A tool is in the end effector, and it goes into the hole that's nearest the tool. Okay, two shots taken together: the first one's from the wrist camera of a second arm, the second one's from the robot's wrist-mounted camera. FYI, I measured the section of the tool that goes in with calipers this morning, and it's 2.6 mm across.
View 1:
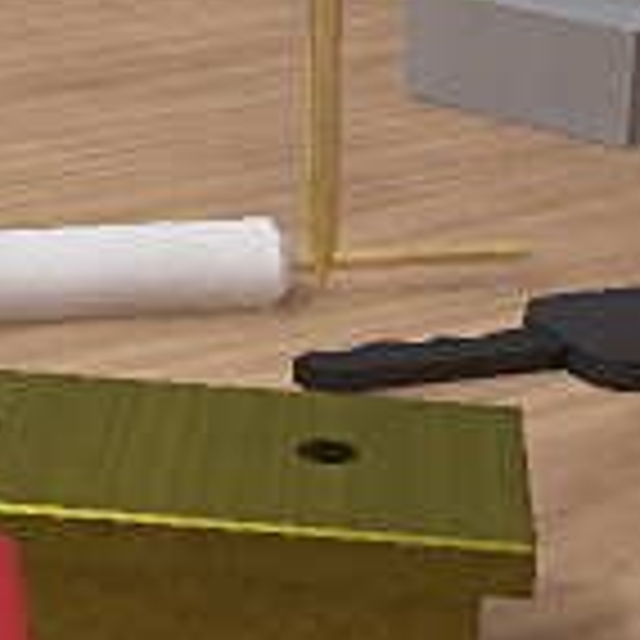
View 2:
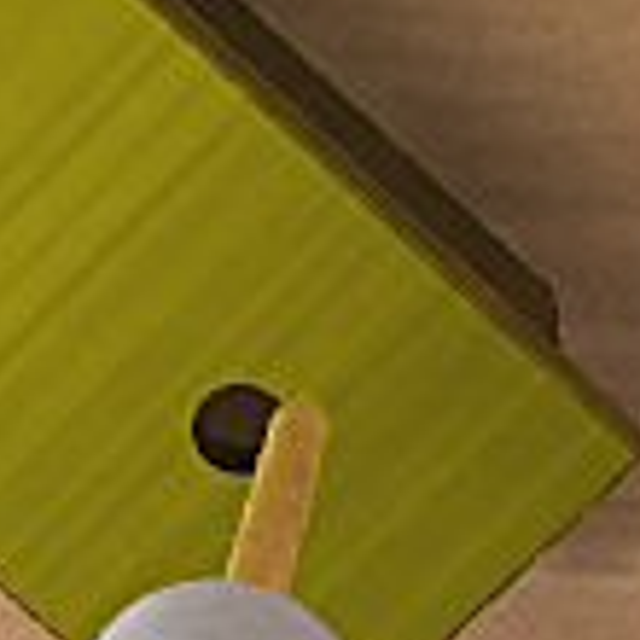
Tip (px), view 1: (322, 285)
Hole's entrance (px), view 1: (327, 451)
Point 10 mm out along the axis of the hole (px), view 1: (334, 330)
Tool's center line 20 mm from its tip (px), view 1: (324, 39)
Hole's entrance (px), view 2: (241, 429)
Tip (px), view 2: (307, 398)
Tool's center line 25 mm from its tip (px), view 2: (250, 605)
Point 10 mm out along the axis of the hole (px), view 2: (229, 503)
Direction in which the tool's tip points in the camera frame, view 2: [0.04, -0.33, 0.94]
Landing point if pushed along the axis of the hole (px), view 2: (315, 321)
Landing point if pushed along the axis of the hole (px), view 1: (314, 418)

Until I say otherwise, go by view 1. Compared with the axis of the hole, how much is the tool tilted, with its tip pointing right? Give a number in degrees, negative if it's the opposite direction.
3

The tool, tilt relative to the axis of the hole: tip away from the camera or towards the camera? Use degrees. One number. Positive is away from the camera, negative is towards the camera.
2

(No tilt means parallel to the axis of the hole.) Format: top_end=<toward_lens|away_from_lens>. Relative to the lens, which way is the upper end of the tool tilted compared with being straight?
top_end=toward_lens

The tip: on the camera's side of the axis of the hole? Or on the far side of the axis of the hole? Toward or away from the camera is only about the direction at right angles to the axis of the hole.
Far side

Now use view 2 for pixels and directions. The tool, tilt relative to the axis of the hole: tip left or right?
Right

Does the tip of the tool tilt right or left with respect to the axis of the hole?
Right
